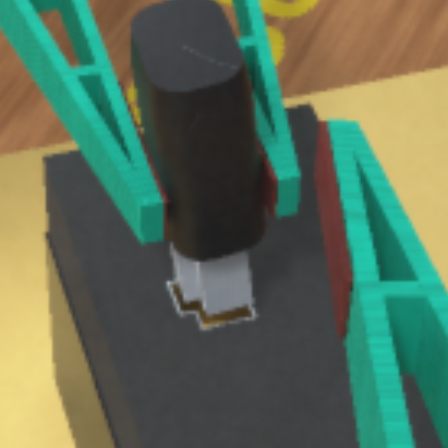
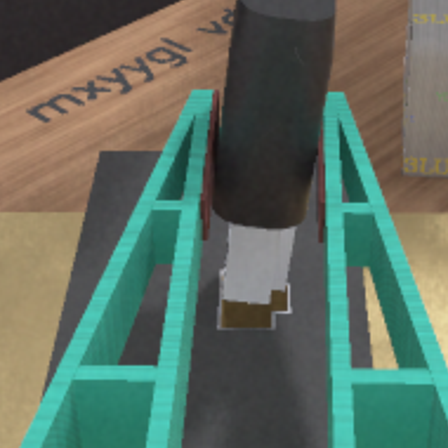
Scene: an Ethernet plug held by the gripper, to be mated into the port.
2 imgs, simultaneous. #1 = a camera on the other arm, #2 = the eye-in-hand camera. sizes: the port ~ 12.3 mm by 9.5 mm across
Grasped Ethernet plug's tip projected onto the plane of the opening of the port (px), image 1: (217,294)
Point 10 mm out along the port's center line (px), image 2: (246,243)
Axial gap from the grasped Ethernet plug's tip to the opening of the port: 0.32 cm
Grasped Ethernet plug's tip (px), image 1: (218,279)

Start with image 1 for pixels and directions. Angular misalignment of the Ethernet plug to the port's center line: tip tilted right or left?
Right

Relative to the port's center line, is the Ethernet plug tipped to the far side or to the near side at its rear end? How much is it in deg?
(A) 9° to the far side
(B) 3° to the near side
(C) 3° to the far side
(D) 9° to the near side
B

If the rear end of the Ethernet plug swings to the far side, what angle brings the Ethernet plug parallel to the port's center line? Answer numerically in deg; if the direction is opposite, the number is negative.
+3
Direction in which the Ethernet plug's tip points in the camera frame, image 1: [0.11, 0.68, 0.73]

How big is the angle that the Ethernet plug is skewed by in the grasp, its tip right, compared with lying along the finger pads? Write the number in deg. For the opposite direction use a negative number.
+7
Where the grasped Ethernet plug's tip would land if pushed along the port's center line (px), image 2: (247,294)
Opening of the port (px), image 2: (247,298)
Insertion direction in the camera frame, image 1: [0.00, 0.71, 0.70]

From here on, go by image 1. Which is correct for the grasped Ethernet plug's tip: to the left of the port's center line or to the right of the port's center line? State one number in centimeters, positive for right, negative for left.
+0.04
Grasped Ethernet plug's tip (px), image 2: (247,277)
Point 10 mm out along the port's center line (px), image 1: (217,241)
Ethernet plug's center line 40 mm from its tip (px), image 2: (282,29)
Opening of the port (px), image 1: (215,289)
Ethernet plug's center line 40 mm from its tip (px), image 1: (190,75)

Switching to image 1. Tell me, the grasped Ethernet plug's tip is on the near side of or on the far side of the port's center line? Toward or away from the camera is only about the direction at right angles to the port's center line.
Near side

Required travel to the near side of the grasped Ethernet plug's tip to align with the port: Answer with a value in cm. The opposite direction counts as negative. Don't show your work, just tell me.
-0.09

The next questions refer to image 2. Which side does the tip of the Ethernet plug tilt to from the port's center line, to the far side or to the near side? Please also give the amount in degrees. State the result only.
0°
